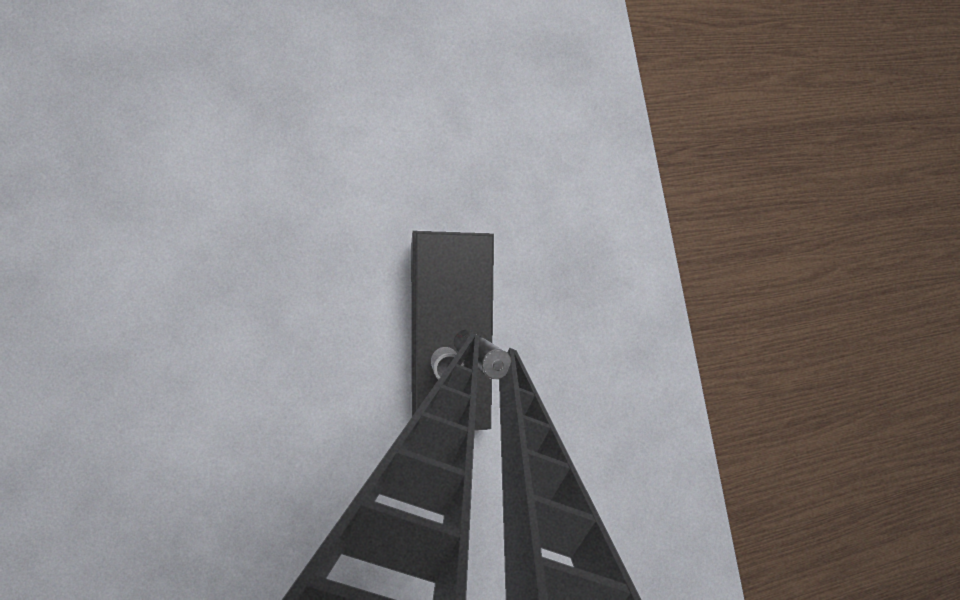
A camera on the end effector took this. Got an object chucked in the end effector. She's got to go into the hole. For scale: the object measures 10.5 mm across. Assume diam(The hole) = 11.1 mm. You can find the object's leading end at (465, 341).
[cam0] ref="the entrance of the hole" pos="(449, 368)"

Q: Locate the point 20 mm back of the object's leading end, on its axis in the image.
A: (477, 350)

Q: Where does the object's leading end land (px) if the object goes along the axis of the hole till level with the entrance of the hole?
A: (462, 338)

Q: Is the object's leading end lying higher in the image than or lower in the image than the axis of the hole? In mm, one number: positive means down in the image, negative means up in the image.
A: -14

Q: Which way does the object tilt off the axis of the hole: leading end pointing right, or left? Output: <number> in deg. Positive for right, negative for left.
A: -6

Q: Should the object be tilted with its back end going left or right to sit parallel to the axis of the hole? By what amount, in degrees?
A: 6° left

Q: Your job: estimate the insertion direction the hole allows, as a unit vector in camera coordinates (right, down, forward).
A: [-0.19, -0.08, 0.98]

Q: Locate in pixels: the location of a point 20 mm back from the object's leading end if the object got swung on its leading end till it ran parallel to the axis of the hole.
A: (472, 348)

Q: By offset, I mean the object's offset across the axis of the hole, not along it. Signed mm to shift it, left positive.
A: 6 mm

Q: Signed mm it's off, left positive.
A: -6 mm

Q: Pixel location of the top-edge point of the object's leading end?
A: (465, 329)

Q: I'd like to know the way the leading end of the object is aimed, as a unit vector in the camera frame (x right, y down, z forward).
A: [-0.28, -0.12, 0.95]

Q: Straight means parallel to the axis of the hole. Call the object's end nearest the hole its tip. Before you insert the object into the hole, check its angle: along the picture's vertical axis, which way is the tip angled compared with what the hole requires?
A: Up
